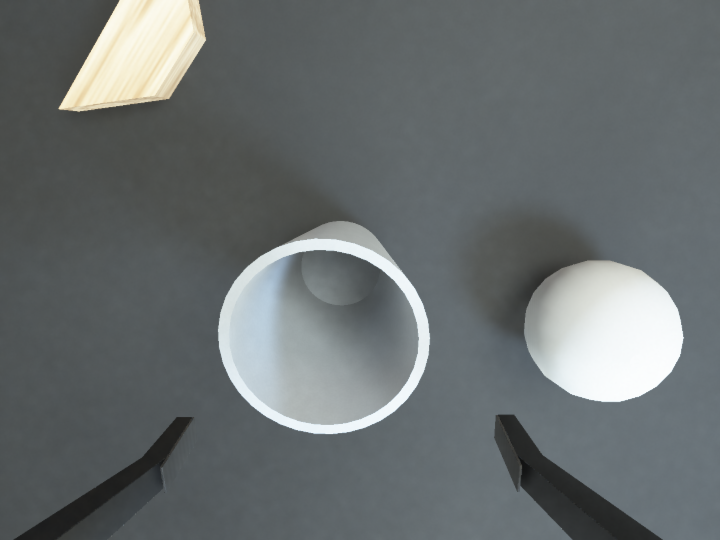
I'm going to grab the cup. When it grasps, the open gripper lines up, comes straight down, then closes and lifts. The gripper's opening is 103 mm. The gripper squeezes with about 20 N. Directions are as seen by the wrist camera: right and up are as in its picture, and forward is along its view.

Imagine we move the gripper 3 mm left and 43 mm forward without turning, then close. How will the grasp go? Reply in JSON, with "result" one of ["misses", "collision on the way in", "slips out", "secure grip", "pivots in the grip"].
{"result": "misses"}

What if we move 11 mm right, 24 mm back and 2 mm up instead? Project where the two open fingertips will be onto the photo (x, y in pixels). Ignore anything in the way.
[203, 450] and [557, 448]

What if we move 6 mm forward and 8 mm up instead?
[201, 401] and [490, 398]

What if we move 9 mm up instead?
[195, 402] and [494, 400]

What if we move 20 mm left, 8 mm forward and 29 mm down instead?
[150, 501] and [433, 500]
